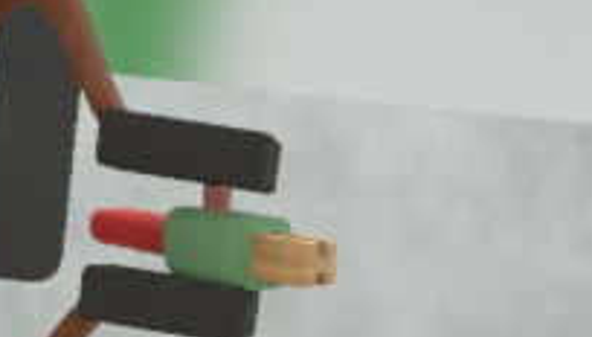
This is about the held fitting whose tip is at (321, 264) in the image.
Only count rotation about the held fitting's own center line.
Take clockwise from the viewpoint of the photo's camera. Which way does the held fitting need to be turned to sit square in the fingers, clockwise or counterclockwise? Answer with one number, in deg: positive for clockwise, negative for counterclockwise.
9
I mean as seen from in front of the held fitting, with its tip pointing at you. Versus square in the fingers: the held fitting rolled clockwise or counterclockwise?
Counterclockwise
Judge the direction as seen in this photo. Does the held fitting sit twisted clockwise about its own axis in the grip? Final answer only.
No
